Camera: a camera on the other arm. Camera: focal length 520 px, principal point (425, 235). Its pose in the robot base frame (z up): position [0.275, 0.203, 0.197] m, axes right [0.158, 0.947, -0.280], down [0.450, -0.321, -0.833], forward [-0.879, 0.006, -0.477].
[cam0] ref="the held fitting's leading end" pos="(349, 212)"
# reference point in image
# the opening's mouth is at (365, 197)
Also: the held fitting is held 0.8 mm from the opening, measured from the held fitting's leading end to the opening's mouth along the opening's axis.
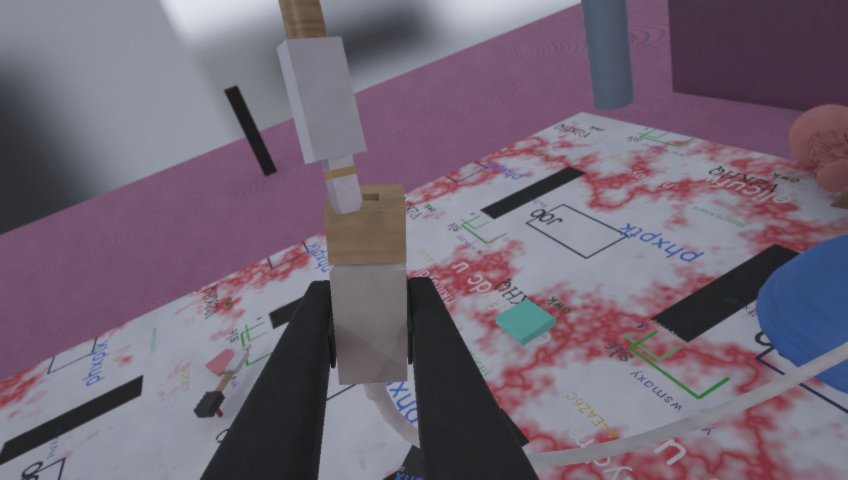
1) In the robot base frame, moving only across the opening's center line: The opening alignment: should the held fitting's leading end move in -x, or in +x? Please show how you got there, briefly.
Move right ≈ 2.6 mm, along [0.02, 0.96, -0.29]
Move away from the camera ≈ 7.0 mm, along [-1.00, 0.02, -0.01]
x: 2.6 × 0.02 + 7.0 × -1.0 = -6.9 mm
=> -x
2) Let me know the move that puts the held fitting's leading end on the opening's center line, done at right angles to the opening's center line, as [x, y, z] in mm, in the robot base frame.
[-6.9, 2.6, -0.8]
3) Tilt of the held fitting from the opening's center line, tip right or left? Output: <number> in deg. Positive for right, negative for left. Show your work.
Tip at (349, 212)
20 mm back along its center line: (315, 67)
If it were straight, that would be at (339, 63)
The difference has a component of 26.7 px left
At about 7.87 px/mm, that's 26.7 / 7.87 = 3.4 mm
Its rear end leans asin(3.4 / 20) = 10° that way, so its tip points right
=> 10
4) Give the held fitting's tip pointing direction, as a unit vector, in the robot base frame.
[0.34, -0.11, -0.94]
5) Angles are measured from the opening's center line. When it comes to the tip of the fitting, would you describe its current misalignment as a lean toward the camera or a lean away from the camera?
Toward
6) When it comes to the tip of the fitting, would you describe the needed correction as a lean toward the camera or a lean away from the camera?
Away
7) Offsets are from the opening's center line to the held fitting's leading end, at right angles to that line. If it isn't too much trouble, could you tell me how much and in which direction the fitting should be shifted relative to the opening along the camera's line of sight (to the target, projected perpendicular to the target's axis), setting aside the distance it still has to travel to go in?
7.0 mm away from the camera
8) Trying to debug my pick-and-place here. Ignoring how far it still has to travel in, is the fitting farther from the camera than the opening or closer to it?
Closer
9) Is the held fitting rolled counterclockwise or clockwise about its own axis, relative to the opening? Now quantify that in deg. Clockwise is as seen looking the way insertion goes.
Counterclockwise, 32°
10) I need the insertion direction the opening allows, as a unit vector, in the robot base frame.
[0.00, -0.29, -0.96]
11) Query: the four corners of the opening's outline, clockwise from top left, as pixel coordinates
(353, 194), (378, 193), (378, 200), (352, 200)
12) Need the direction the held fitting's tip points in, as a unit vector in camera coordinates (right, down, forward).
[0.21, 0.97, 0.15]
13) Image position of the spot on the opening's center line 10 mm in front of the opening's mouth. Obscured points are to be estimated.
(362, 133)
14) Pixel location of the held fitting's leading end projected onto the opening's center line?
(365, 192)
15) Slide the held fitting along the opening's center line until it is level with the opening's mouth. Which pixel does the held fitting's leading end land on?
(349, 217)
